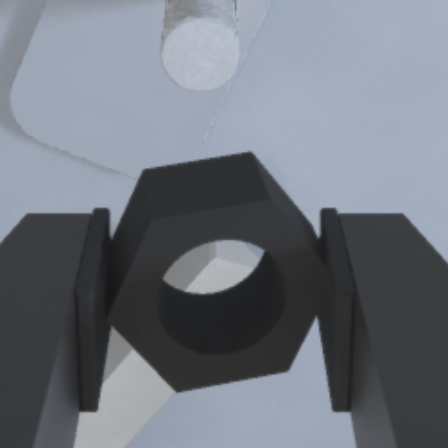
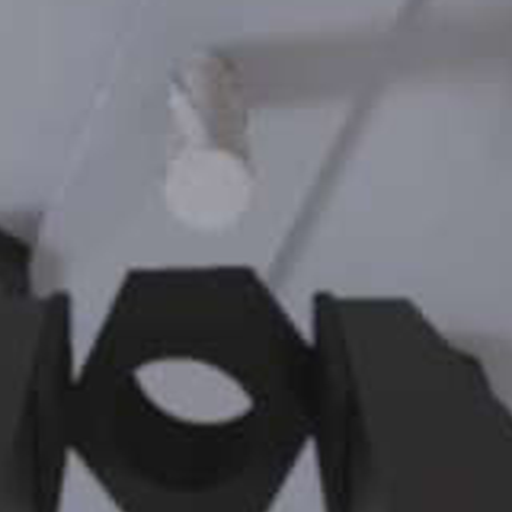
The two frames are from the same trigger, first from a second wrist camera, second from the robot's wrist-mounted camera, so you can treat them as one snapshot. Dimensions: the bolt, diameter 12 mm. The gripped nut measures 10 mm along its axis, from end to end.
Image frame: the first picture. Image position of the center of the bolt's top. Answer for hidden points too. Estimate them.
[199, 55]

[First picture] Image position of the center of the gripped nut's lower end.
[207, 241]

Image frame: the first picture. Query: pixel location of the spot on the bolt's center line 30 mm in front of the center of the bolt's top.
[195, 148]

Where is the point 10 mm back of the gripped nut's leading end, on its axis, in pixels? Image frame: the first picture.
[222, 297]

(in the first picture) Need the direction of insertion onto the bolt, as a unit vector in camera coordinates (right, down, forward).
[0.00, -0.30, 0.95]

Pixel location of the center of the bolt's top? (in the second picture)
[209, 190]

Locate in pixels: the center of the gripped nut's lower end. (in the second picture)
[200, 362]

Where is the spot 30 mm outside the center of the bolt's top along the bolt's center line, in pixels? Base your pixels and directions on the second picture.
[213, 302]

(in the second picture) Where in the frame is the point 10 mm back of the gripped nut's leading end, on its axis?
[183, 425]

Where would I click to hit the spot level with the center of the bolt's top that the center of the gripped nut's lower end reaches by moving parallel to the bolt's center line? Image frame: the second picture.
[198, 172]

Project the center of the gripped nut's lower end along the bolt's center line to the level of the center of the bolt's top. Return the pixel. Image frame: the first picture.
[209, 72]

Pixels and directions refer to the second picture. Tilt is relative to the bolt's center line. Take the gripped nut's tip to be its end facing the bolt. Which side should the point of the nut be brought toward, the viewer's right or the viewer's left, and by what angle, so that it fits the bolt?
The viewer's left, 8°

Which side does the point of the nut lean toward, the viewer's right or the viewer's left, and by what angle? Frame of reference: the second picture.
The viewer's right, 8°

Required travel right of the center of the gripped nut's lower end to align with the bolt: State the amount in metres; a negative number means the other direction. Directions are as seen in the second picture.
0.0014

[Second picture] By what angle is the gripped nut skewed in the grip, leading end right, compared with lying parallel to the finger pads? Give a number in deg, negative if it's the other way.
8

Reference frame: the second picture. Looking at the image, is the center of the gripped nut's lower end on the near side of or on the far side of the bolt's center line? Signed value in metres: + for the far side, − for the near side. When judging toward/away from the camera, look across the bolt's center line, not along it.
-0.0026

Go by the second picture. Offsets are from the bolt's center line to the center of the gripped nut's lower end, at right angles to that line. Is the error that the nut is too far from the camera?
No

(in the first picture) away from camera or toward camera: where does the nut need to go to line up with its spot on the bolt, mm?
toward camera, 2.6 mm

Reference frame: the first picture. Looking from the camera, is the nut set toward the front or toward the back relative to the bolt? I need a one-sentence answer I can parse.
It is set toward the back.
